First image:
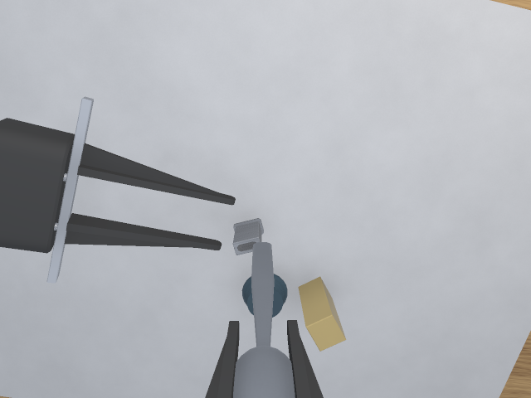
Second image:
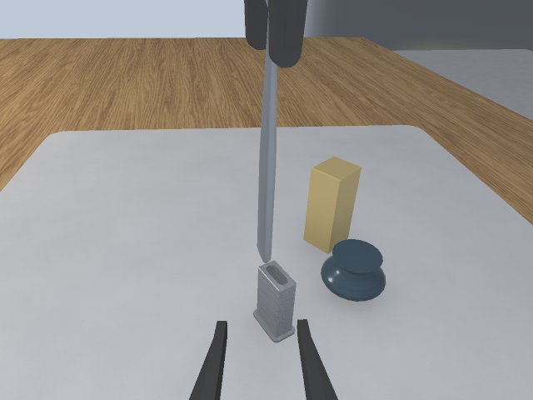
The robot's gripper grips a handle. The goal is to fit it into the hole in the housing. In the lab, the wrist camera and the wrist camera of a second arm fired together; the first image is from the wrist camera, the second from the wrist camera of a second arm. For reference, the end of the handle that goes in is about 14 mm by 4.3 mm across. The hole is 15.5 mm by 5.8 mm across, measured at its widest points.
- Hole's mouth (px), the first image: (247, 246)
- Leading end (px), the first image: (262, 243)
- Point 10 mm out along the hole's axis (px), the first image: (246, 252)
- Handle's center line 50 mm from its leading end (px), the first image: (262, 275)
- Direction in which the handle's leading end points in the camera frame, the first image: [-0.02, -0.29, 0.96]
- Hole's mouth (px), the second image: (276, 274)
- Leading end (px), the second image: (263, 257)
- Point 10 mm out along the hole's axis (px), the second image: (277, 260)
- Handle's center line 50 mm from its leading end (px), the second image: (266, 176)
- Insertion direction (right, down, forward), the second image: [-0.03, 0.83, 0.55]
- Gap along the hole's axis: 3 mm
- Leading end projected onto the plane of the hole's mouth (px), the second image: (263, 261)
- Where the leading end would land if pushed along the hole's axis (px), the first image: (262, 242)

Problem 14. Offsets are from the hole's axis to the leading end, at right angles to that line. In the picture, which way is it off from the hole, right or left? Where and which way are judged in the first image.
right

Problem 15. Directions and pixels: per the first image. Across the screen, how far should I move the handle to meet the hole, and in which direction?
11 mm to the left

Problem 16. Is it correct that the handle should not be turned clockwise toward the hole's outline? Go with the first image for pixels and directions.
Yes

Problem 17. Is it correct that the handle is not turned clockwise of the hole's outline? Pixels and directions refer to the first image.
No

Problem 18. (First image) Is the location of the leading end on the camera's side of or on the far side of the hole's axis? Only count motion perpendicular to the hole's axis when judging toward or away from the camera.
Camera's side

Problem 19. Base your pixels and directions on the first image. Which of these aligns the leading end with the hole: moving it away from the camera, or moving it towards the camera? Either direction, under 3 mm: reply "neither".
Away

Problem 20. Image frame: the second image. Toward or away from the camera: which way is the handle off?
Away from the camera

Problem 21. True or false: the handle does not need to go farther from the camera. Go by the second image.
True
